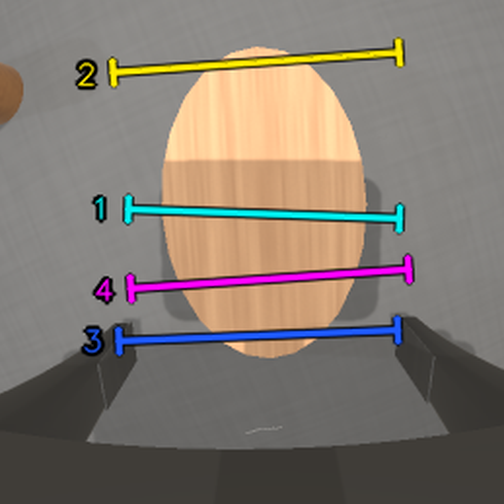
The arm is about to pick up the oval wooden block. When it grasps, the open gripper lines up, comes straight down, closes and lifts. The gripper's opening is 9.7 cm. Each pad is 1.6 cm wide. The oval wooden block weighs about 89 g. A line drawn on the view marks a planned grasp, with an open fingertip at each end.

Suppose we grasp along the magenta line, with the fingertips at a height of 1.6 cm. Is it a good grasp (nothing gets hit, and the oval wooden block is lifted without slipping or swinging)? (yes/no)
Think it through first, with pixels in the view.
Open fingertips: (130, 288) and (408, 269)
Way in: clear.
The fingers overlap it by 1.9 cm from their tips.
Width at the pads: 5.3 cm
Once gripped, the pads press on it about 15° from head-on.
Weight: about 89 g
Center of mass: (263, 202), 2.6 cm horizontally from the middle of where it's gripped
The pads can hold that.
Answer: yes
